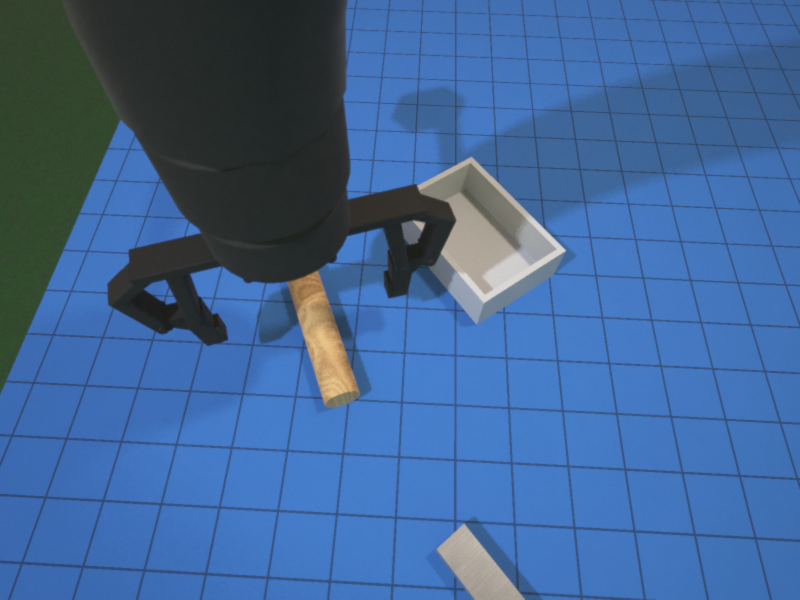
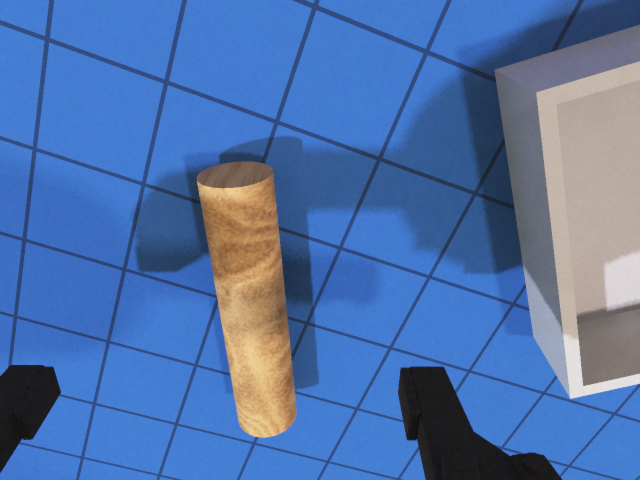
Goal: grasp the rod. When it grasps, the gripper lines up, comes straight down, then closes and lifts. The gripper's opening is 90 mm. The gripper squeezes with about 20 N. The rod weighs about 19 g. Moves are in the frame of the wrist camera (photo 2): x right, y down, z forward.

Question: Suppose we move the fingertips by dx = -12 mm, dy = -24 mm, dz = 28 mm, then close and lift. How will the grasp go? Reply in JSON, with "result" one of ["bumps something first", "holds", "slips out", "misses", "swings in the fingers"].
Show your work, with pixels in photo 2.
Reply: Open fingertips: (64, 280) and (347, 281)
Their height above the table: 5 mm
Way in: clear.
The fingers overlap it by 16 mm from their tips.
Width at the pads: 21 mm
Once gripped, the pads press on it about 5° from head-on.
Weight: about 19 g
Center of mass: (253, 309), 7 mm horizontally from the middle of where it's gripped
The pads can hold that.
Answer: {"result": "holds"}
